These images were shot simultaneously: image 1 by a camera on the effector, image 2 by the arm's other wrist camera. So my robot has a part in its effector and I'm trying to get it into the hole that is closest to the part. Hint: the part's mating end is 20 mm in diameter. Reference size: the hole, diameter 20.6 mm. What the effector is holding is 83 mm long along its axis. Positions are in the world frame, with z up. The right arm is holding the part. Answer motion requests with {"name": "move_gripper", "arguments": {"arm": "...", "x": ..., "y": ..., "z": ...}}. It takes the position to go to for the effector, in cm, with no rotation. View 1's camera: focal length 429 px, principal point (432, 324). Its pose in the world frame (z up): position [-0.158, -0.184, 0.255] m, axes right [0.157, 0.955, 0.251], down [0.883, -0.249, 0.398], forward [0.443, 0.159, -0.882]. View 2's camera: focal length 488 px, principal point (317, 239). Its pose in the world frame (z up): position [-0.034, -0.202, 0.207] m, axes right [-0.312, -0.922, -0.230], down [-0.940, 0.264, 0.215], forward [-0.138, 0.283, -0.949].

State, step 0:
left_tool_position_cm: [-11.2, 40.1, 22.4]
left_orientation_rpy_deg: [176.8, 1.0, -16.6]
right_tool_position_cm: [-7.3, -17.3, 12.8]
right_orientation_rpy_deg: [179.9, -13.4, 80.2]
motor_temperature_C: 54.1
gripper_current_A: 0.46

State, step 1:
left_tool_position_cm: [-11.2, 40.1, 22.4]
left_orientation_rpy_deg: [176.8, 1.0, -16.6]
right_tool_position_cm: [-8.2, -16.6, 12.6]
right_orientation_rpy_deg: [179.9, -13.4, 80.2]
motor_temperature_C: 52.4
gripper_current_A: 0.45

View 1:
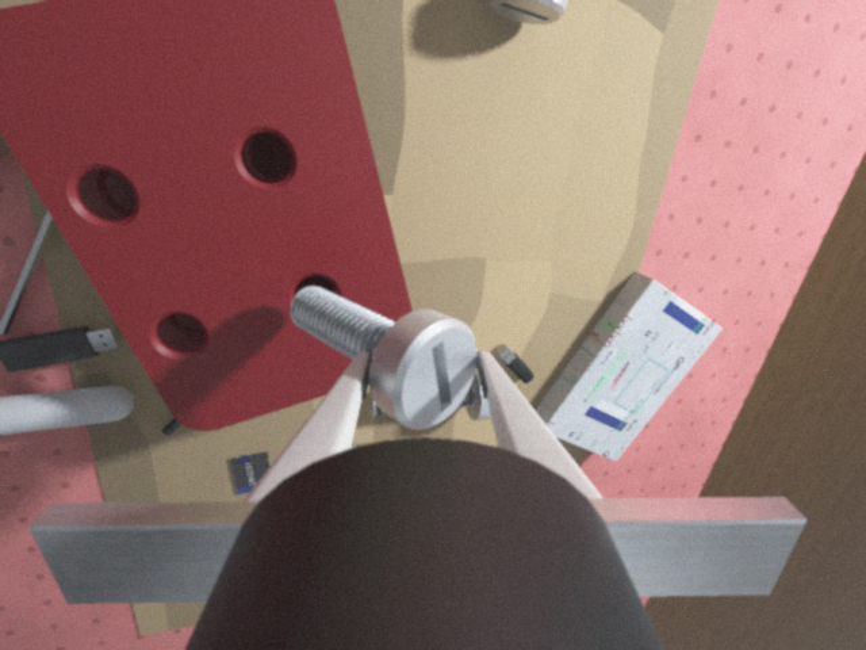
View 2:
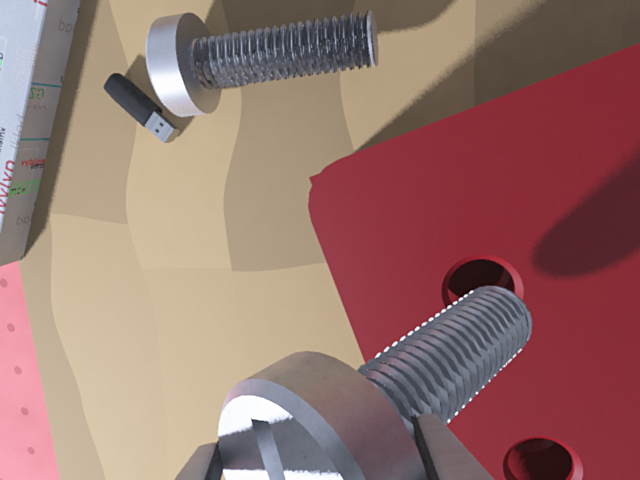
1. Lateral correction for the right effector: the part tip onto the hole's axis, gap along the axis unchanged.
{"name": "move_gripper", "arguments": {"arm": "right", "x": -8.0, "y": -16.4, "z": 12.6}}
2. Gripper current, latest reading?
0.45 A
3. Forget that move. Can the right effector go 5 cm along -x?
{"name": "move_gripper", "arguments": {"arm": "right", "x": -13.2, "y": -16.6, "z": 12.6}}
